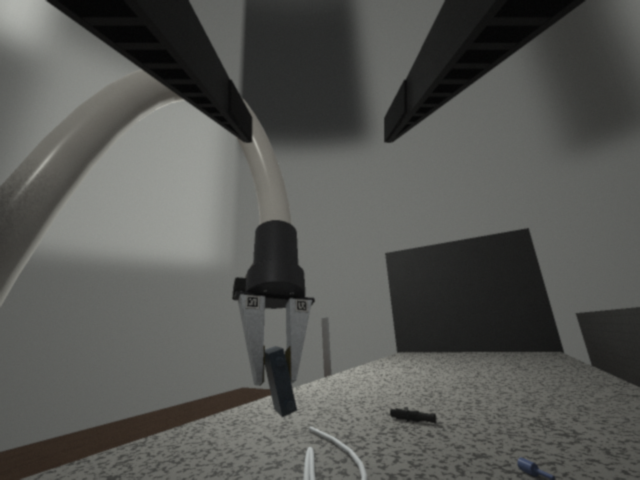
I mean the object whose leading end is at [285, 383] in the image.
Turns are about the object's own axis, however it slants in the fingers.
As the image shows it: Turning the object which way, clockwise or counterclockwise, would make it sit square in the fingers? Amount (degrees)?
clockwise, 19°
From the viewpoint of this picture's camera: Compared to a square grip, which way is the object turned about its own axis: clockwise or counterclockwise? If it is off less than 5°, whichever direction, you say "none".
counterclockwise
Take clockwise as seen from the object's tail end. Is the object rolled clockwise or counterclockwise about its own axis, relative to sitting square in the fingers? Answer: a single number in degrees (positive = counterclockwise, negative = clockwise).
-19
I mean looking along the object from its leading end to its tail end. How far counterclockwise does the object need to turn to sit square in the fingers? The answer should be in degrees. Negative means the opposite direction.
-19
